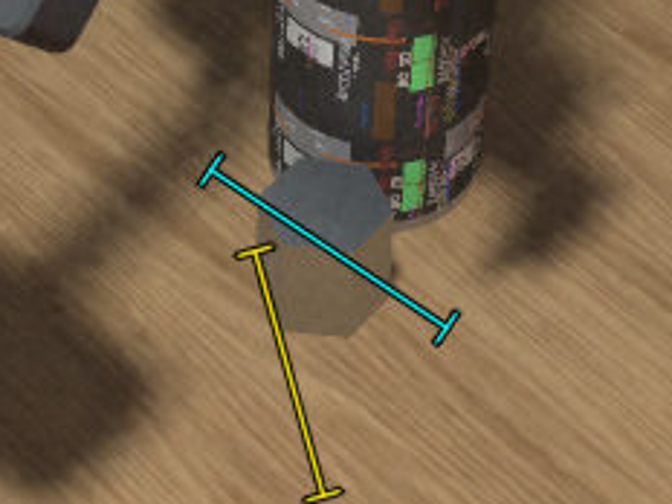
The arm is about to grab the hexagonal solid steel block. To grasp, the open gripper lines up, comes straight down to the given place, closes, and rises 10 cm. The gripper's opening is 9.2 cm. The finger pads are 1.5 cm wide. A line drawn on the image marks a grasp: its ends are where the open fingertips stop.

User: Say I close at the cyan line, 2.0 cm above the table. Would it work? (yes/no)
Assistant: yes
